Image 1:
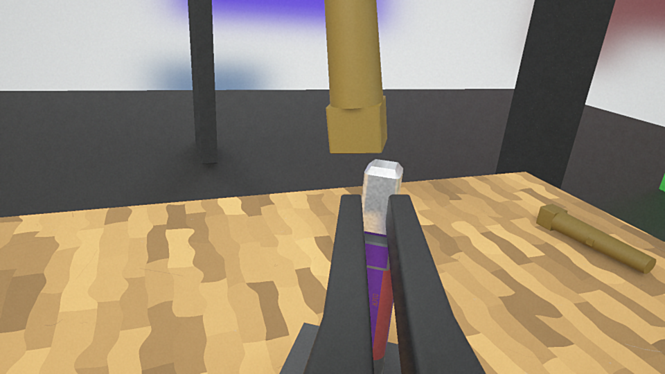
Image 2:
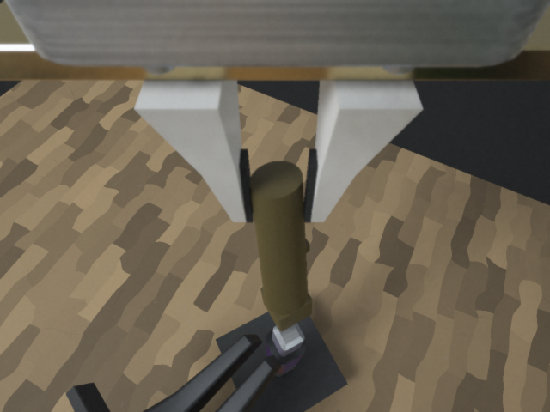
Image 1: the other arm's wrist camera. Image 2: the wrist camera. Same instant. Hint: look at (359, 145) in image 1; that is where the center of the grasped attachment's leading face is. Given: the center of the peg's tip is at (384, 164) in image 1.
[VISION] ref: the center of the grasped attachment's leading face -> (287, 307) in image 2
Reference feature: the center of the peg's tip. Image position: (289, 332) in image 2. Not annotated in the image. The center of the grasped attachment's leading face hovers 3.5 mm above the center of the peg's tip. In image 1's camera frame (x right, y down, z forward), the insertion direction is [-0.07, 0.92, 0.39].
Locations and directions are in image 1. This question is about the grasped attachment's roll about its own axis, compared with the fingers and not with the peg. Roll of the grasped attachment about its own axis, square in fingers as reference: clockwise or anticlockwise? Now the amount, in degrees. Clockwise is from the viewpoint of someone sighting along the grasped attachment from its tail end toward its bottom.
anticlockwise, 30°
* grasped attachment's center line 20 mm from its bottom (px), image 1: (355, 82)

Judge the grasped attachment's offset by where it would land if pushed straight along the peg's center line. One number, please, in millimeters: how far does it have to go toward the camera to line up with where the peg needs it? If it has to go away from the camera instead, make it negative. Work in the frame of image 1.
+5 mm

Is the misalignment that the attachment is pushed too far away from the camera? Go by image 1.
Yes
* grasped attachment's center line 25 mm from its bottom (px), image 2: (285, 282)
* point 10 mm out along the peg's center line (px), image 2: (290, 328)
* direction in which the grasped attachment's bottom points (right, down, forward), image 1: [0.08, 0.92, 0.38]
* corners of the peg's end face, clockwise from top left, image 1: (374, 158), (398, 162), (395, 170), (370, 166)
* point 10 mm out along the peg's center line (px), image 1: (388, 133)
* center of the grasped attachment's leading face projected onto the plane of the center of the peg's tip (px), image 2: (286, 309)

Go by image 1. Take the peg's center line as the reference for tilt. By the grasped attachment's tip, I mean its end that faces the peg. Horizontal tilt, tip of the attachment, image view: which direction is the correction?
Left

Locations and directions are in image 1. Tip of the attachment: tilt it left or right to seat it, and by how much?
Left by 9°
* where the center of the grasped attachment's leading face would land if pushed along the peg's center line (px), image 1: (358, 156)
